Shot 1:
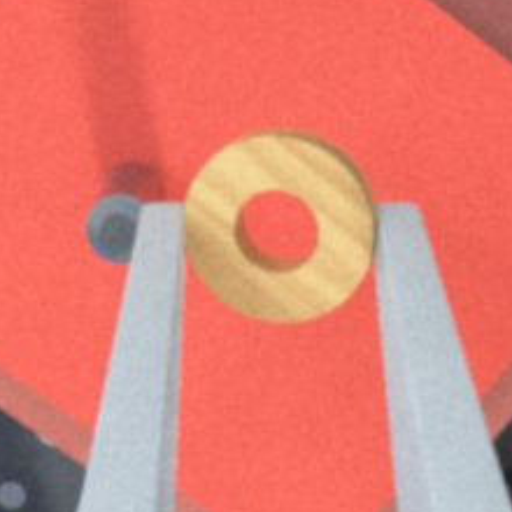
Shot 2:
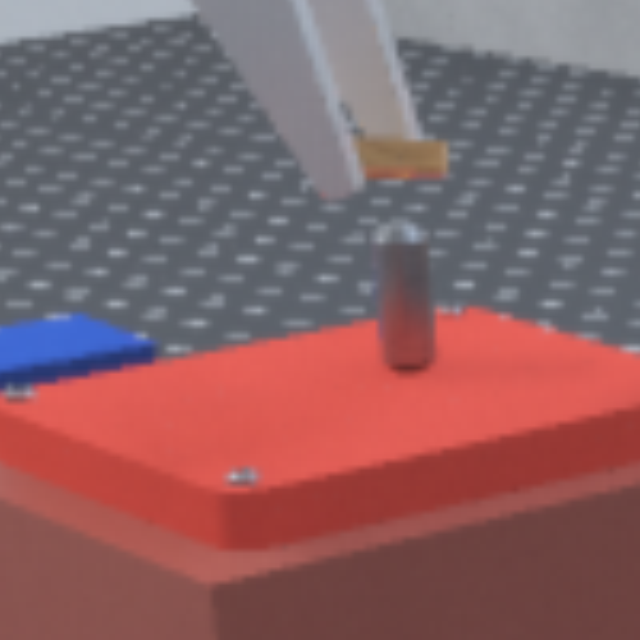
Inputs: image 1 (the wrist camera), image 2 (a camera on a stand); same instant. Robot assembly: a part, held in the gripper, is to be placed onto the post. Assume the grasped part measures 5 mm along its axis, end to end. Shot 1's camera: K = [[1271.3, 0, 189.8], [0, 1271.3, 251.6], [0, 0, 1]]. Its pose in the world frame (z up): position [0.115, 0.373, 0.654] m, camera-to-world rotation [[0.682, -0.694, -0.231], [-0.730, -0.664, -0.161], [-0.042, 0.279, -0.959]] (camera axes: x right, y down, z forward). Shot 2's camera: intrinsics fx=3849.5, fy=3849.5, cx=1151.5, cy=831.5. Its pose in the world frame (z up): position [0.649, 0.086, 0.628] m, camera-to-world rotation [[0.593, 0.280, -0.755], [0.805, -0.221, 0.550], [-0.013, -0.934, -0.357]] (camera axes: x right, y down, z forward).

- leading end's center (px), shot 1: (285, 219)
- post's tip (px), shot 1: (119, 233)
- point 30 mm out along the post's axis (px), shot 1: (92, 309)
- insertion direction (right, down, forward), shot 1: [0.04, -0.28, 0.96]
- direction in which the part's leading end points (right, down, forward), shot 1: [0.28, -0.31, 0.91]
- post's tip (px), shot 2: (398, 225)
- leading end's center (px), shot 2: (376, 174)
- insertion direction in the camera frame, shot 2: [0.01, 0.93, 0.36]
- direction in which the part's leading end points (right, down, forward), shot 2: [0.01, 0.99, 0.12]
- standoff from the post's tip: 12.5 mm
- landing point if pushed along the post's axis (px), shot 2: (383, 253)
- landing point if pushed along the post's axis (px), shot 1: (282, 194)
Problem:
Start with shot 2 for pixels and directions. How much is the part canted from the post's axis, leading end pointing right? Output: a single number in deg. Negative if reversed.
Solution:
-3
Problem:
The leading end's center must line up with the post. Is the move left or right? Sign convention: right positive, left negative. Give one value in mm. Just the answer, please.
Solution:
2.8
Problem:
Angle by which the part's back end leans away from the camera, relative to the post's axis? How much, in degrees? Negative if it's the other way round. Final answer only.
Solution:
14
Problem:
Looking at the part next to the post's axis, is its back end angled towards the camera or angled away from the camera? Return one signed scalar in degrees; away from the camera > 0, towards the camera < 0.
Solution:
14
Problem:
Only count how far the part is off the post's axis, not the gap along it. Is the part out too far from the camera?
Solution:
No
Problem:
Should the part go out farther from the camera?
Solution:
Yes
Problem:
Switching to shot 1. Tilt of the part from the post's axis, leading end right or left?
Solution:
right
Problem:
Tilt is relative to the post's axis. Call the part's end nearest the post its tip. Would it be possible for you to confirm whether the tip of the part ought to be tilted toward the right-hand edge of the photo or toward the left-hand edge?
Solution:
It ought to be tilted toward the left-hand edge.
